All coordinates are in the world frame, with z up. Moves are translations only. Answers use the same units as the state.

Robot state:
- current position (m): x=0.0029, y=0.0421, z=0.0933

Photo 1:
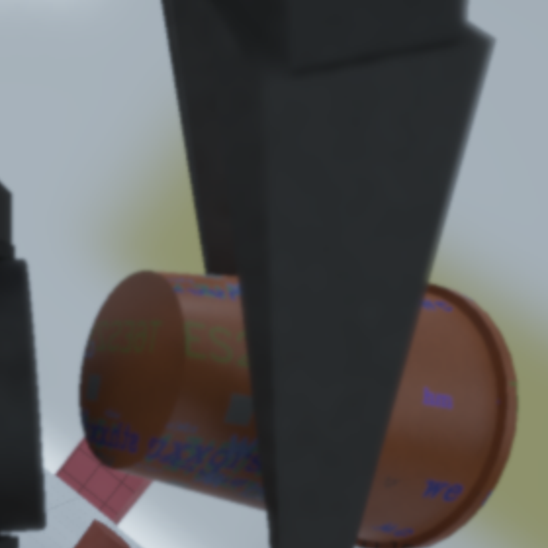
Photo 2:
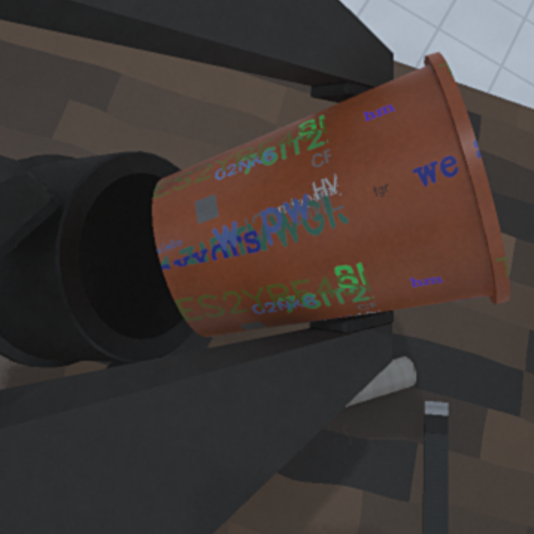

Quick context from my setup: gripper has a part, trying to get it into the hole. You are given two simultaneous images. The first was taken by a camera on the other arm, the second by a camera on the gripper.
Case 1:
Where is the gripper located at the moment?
x=0.0029, y=0.0421, z=0.0933
